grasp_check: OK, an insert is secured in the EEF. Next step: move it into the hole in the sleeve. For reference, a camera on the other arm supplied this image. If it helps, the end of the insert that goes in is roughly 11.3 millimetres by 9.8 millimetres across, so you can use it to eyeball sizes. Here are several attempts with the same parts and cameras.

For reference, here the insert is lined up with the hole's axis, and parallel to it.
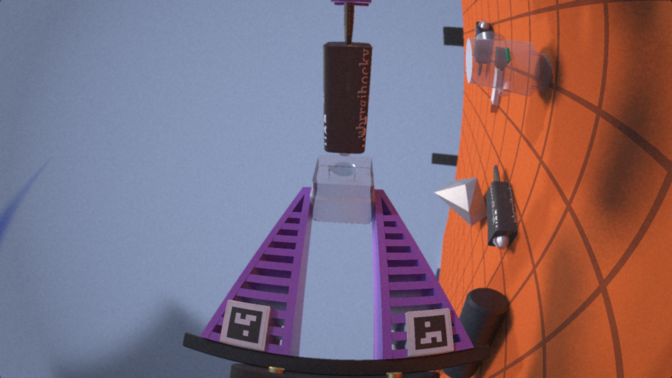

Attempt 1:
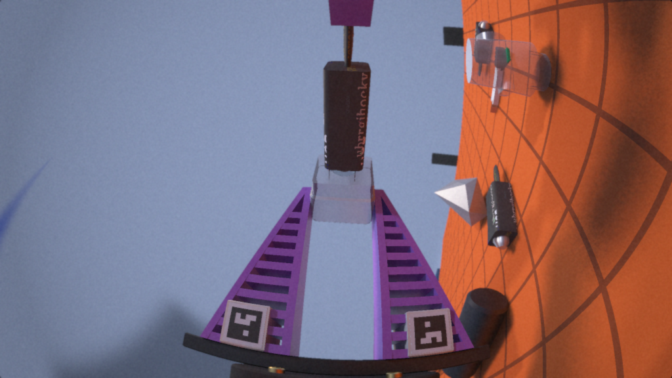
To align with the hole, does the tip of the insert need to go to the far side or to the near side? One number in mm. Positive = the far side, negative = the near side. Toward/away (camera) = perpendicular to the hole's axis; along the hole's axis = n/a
0.0
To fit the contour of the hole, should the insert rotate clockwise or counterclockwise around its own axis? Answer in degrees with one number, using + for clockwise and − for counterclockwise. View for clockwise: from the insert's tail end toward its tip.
0.0

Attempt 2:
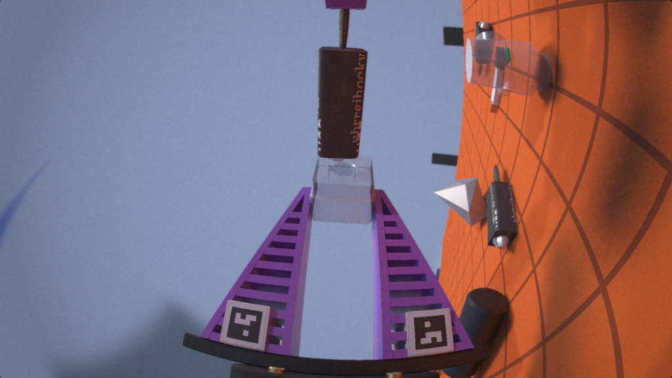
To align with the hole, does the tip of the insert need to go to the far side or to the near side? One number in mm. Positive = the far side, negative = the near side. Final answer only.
1.9
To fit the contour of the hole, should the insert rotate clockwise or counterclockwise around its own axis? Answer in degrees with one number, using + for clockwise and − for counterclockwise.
4.1

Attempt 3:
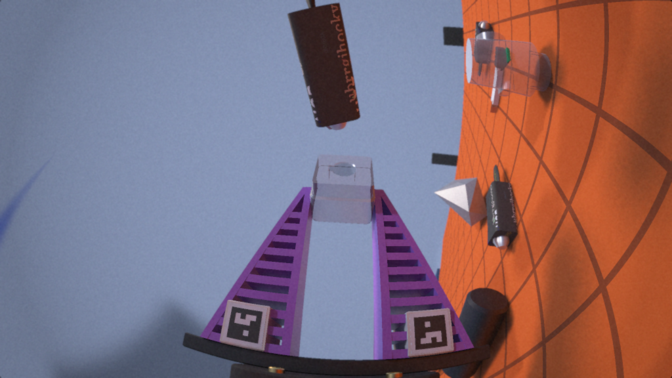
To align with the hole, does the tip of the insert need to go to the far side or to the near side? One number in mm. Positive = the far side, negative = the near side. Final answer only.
3.0
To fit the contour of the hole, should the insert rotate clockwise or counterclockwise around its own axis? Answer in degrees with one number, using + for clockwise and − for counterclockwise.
10.9

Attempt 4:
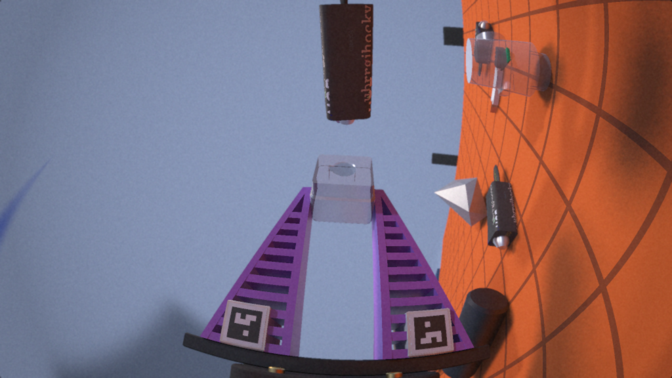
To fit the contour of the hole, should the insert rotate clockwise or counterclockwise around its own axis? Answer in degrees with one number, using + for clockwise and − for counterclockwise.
8.7

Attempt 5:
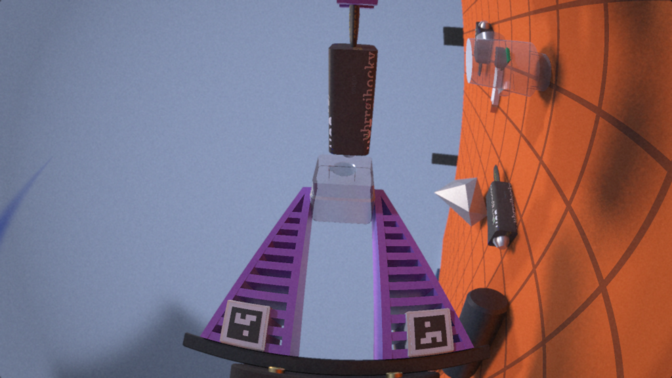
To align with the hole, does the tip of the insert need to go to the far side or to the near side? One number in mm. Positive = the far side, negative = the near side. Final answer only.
-0.3
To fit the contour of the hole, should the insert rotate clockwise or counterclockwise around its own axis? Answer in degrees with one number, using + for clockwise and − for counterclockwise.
0.0

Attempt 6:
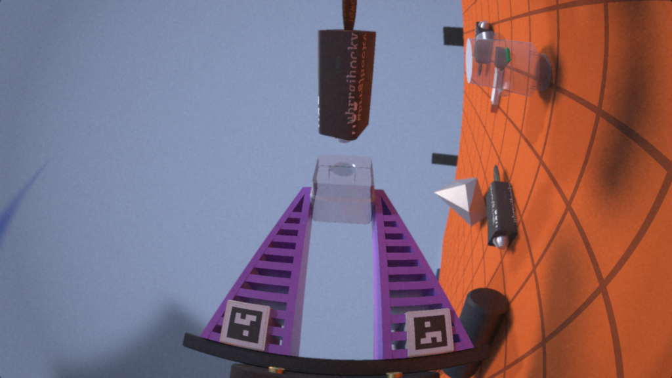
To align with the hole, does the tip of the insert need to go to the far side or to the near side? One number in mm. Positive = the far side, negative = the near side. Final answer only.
-2.5
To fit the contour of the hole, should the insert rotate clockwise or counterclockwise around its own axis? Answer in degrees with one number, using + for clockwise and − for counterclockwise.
-19.8

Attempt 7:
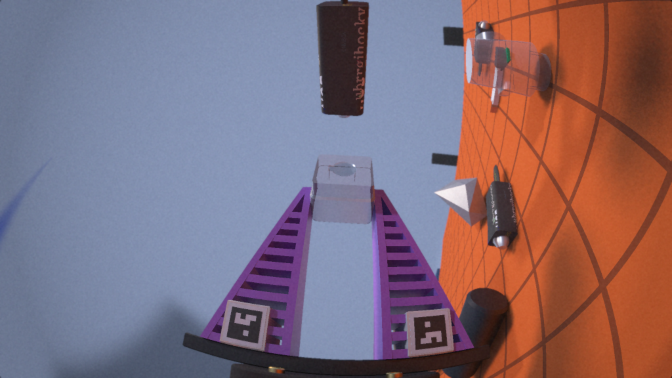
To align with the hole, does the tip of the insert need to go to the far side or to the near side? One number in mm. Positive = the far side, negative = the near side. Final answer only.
-5.6
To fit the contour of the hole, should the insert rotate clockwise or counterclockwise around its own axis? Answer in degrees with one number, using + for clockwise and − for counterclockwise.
-2.3
